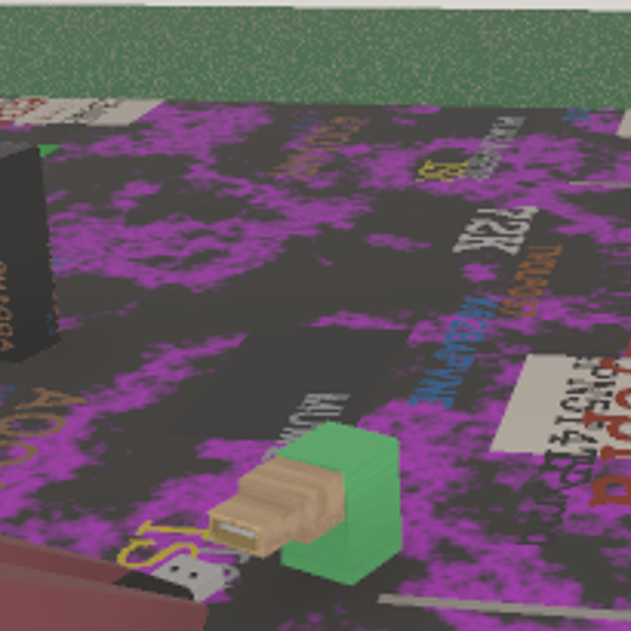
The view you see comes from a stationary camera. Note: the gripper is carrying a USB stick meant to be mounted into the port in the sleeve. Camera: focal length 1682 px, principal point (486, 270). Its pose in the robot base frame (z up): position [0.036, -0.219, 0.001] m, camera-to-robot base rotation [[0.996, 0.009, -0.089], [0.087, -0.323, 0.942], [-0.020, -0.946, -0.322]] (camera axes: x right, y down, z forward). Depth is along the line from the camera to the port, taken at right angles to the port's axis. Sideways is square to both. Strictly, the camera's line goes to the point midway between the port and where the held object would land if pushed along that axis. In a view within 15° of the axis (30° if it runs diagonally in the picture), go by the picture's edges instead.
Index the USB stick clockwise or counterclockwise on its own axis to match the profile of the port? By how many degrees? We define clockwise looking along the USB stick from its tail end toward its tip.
0.0 degrees
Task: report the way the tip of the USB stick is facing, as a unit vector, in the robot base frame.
[0.46, 0.89, 0.04]
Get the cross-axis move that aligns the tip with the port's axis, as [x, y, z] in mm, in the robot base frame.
[-0.1, 0.1, 3.0]
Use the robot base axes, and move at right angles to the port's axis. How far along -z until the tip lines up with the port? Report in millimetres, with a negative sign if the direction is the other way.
-3
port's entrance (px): (234, 535)
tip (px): (203, 569)
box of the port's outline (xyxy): [212, 518, 257, 552]
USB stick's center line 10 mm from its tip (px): (171, 591)
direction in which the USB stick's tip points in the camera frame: [0.53, -0.32, 0.78]
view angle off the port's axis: 48.7 degrees
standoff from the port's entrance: 11 mm
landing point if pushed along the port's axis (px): (236, 547)
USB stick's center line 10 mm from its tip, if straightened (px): (171, 589)
